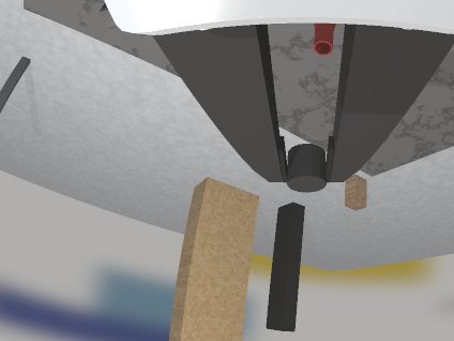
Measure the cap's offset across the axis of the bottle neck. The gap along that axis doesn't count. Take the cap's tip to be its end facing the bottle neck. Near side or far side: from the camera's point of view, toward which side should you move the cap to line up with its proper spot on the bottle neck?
Far side
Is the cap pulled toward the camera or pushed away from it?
pulled
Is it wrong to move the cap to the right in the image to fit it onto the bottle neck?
No
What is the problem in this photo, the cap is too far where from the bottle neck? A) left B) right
A
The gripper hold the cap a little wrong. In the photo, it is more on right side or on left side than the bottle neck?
Left side
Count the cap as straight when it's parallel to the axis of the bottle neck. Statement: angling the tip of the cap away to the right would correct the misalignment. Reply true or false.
true
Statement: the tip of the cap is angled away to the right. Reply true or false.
false
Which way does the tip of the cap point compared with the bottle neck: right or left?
Left
